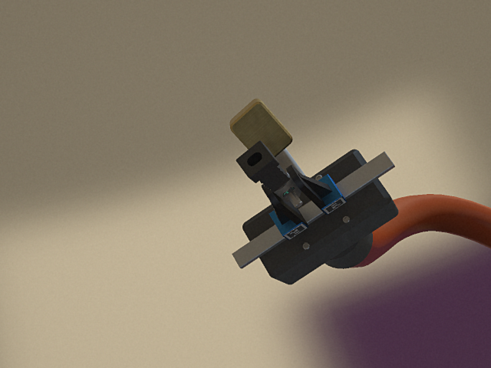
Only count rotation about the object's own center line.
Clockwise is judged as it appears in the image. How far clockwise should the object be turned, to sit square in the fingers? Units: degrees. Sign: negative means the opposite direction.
+5
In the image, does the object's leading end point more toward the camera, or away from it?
toward
